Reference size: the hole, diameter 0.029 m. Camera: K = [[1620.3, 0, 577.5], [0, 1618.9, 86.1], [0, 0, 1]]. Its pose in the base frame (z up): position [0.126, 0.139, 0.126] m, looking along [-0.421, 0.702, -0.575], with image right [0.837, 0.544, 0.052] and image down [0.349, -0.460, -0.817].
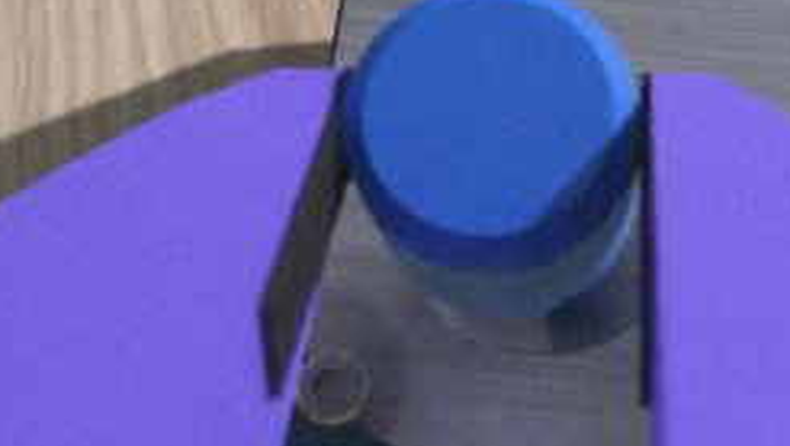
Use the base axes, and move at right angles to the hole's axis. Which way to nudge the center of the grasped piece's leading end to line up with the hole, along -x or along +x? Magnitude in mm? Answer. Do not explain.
+x, 2.0 mm

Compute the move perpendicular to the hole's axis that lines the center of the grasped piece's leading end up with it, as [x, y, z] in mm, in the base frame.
[2.0, 2.2, 0.7]

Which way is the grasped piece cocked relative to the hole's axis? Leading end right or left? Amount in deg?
0°

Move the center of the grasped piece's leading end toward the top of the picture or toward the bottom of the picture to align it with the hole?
up

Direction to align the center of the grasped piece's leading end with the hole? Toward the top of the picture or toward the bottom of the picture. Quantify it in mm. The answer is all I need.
up, 0.9 mm

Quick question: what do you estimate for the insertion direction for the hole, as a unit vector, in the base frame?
[-0.27, 0.53, -0.81]

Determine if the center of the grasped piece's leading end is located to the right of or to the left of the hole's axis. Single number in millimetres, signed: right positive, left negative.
-2.9

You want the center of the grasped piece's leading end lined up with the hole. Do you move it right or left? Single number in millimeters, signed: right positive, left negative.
2.9

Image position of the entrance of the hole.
(544, 209)

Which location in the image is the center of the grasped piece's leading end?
(508, 194)

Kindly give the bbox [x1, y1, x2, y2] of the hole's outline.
[396, 70, 691, 356]

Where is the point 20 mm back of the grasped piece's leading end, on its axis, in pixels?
(492, 130)

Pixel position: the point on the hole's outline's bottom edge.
(543, 356)

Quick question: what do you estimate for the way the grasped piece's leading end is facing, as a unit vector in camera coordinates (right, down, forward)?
[0.02, 0.32, 0.95]

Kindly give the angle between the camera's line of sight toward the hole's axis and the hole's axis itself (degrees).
15°

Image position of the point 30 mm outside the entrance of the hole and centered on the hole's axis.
(528, 115)

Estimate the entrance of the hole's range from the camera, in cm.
15.9 cm

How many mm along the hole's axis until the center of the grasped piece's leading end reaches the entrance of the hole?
Unclear from nearly end-on: probably 2 to 19 mm. A side view would help.

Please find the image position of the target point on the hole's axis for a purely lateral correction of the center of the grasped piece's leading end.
(539, 184)

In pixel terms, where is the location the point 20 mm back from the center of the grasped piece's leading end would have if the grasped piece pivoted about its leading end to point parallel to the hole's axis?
(492, 130)

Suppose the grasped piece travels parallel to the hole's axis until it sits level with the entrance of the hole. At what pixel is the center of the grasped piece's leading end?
(514, 218)
